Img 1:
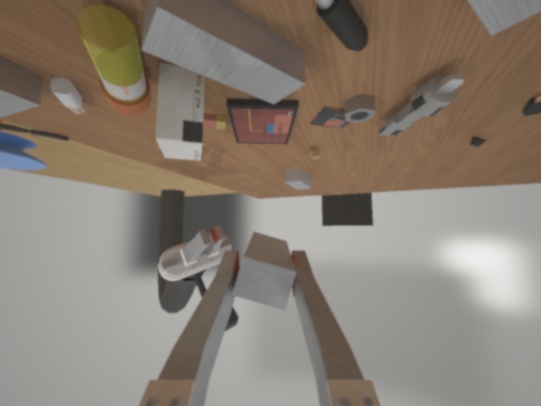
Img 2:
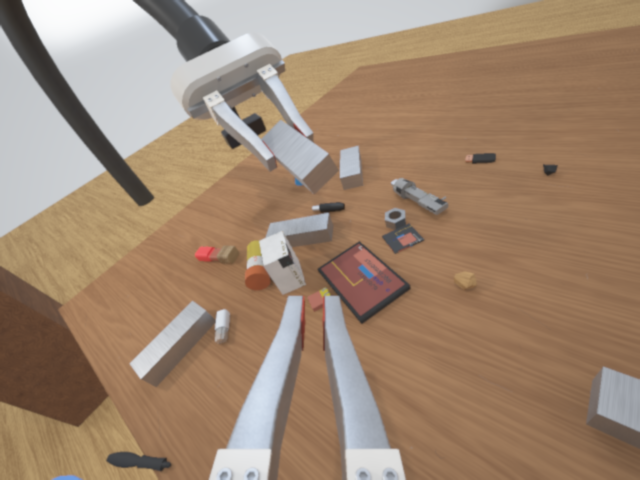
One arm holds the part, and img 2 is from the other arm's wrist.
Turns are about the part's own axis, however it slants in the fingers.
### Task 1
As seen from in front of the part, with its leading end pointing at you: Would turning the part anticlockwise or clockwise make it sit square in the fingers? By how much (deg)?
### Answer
clockwise, 16.4°

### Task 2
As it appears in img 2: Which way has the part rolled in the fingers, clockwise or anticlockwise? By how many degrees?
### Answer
anticlockwise, 16.4°

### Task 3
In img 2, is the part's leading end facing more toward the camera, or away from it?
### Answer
toward
